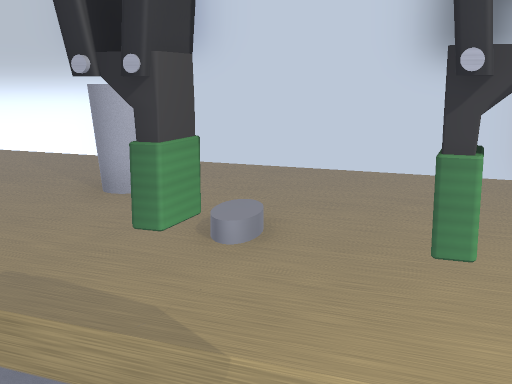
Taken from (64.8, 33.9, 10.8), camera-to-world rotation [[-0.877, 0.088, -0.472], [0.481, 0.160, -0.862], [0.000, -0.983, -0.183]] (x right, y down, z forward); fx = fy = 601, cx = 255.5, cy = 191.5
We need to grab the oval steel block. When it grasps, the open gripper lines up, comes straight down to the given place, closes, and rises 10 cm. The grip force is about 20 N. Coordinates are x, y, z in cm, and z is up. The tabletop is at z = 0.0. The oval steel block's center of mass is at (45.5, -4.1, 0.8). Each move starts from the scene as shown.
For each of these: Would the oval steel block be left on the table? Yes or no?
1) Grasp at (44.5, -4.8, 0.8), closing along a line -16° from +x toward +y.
No
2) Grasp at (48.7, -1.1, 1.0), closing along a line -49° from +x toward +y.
Yes
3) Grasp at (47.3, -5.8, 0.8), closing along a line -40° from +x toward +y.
Yes
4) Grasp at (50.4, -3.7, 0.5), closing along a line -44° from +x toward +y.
Yes
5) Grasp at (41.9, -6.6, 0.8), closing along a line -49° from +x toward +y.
Yes
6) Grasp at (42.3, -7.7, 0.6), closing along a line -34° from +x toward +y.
Yes
